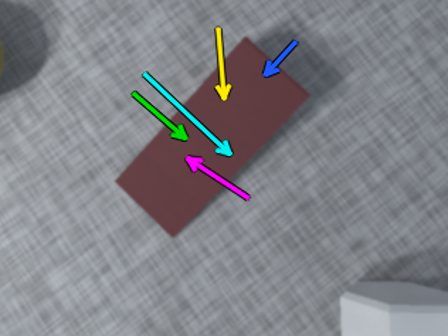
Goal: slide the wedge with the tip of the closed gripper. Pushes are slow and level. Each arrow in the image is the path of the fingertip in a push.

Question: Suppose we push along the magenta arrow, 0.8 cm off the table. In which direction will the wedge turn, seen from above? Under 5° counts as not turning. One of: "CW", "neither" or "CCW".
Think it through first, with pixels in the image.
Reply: The push goes from [247, 197] to [188, 158].
In the image, it goes mostly left.
The center of mass is at [225, 120].
The push's line passes below the center of mass.
Pushing left, below the center of mass, turns it clockwise.
Answer: CW
